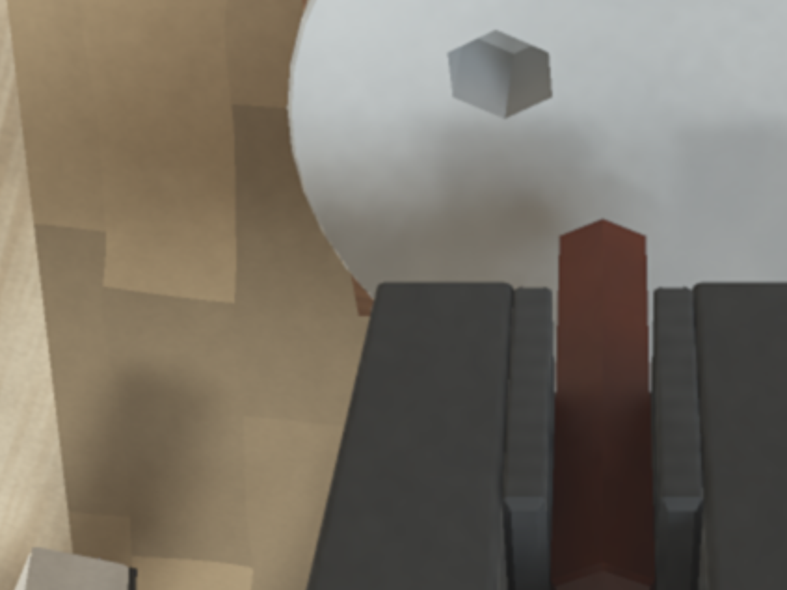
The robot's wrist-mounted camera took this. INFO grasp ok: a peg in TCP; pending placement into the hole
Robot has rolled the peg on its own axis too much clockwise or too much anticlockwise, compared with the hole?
clockwise
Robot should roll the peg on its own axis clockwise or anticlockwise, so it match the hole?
anticlockwise
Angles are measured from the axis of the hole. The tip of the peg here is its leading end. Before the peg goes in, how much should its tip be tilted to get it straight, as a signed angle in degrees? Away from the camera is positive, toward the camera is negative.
+2°
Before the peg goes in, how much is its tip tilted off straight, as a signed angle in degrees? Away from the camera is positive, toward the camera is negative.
-2°
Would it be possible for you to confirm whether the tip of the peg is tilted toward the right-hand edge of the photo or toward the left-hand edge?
It is tilted toward the left-hand edge.
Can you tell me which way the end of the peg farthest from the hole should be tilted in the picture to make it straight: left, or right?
Left
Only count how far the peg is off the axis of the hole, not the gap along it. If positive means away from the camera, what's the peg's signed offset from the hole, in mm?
+10 mm
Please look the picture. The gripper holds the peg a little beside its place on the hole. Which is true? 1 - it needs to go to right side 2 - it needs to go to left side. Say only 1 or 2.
2
